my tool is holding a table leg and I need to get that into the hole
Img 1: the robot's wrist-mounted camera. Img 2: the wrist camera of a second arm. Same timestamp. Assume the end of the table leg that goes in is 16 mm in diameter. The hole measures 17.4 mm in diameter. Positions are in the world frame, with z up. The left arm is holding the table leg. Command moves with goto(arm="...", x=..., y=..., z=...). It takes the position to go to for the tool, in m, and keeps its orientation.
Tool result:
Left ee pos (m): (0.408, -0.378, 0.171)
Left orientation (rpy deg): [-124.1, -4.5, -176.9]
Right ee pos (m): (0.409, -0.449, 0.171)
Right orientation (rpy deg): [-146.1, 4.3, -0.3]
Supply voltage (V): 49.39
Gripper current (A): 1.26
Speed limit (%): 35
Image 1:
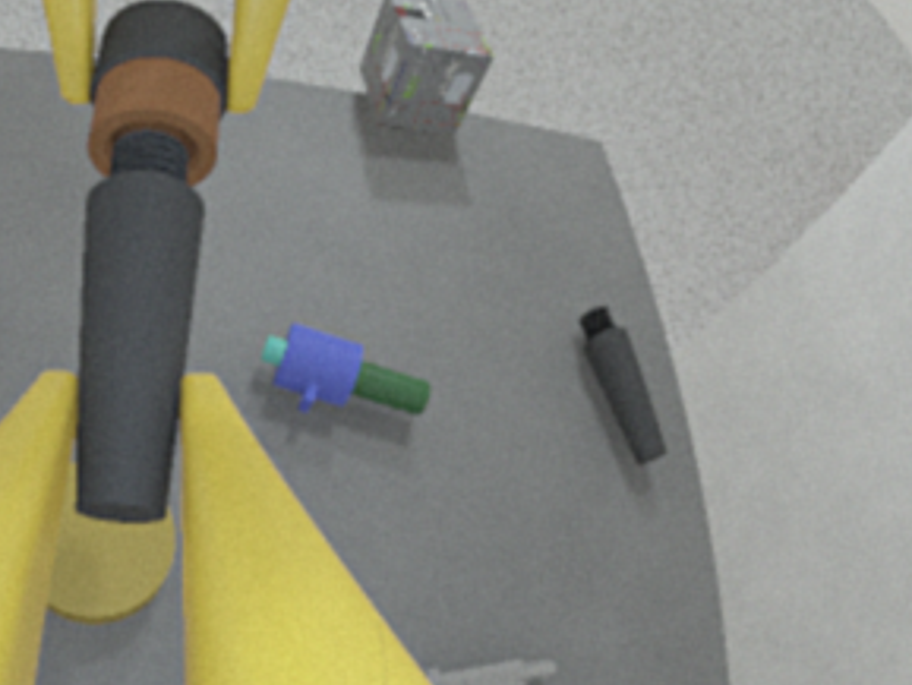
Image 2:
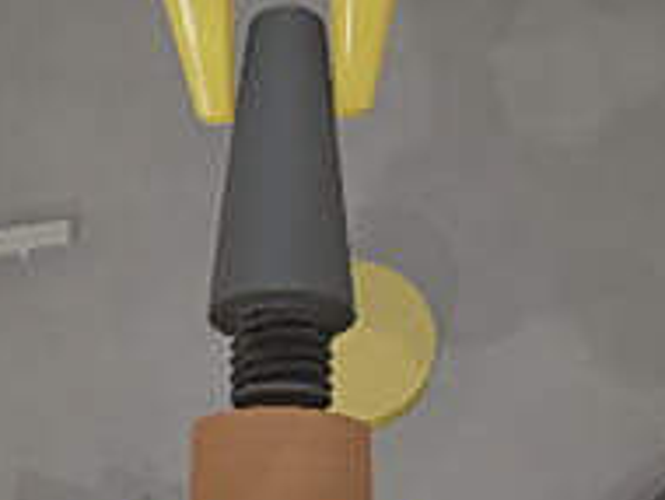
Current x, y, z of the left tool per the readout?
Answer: (0.408, -0.378, 0.171)
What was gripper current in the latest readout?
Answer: 1.26 A
